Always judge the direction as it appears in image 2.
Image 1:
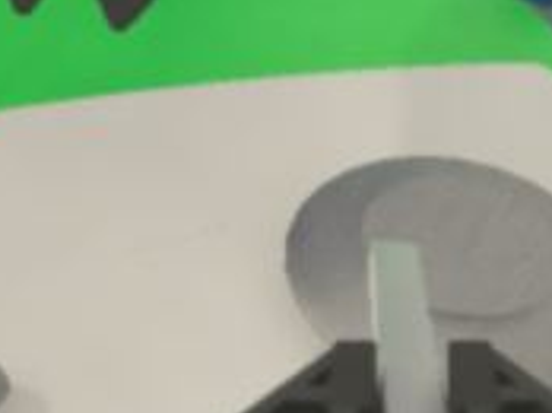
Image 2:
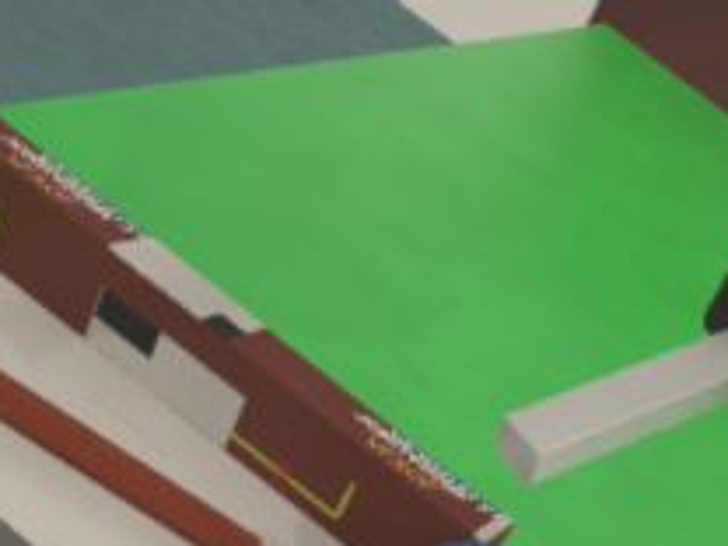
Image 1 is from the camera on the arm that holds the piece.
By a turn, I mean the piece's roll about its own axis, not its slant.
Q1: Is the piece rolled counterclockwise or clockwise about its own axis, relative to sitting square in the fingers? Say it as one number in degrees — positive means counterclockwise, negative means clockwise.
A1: 8
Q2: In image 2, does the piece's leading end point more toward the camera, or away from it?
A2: toward
